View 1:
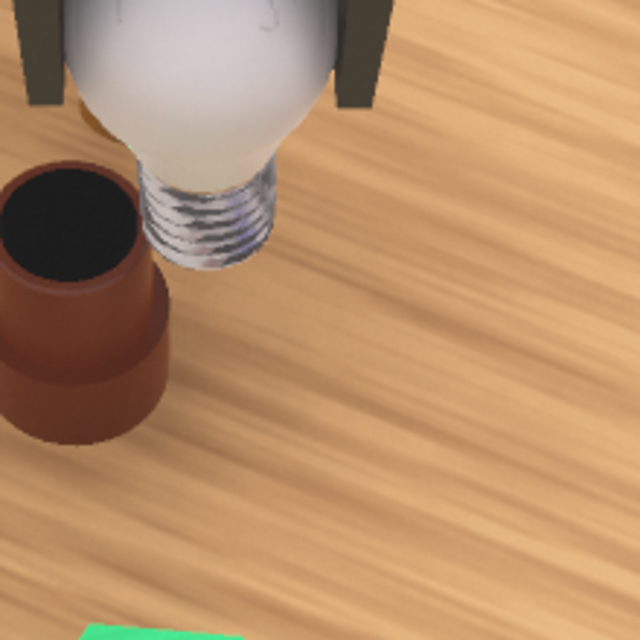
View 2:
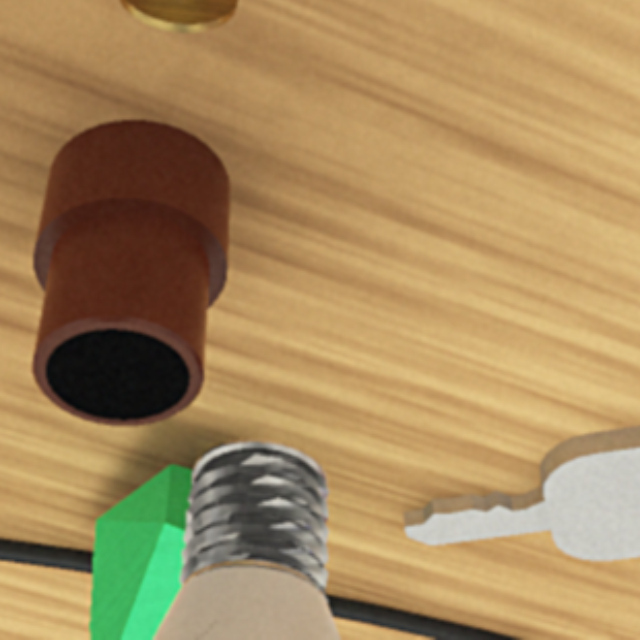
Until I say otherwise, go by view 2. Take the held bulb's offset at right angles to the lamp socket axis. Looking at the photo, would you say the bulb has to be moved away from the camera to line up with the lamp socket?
No
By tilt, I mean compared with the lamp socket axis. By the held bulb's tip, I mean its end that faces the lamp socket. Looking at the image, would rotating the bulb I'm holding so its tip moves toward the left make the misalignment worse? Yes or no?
No
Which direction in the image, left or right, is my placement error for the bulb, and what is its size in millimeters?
Right, 15.0 mm
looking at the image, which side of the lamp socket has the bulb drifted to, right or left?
right
